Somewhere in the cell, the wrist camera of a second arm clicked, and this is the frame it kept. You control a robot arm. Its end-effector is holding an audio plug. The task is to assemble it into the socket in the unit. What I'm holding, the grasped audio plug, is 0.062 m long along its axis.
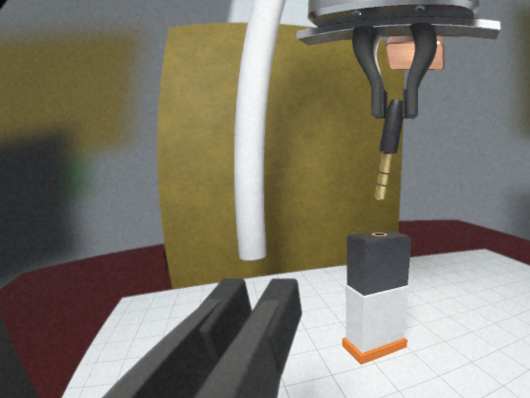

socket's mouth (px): (379, 234)
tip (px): (379, 199)
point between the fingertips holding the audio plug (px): (394, 117)
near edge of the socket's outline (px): (379, 235)
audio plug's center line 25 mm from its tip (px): (386, 160)
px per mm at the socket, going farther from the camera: 0.3
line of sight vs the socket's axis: 78.2 degrees
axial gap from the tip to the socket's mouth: 22.7 mm
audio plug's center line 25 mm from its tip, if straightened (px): (380, 159)
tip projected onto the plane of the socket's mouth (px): (378, 234)
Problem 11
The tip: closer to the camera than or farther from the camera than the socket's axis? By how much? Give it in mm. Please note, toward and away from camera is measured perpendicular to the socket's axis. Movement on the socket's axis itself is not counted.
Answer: Unclear from this view: probably between 4.0 mm closer and 10.0 mm farther. A closer look or another angle would help.
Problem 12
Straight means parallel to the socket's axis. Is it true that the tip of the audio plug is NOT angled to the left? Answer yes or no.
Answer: no
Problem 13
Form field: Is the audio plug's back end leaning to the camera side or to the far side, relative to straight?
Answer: The back end leans 8.4° to the camera side.
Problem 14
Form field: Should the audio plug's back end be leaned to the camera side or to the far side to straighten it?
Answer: The back end should be leaned 8.4° to the far side.
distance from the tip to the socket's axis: 0.9 mm
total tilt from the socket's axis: 11.4 degrees
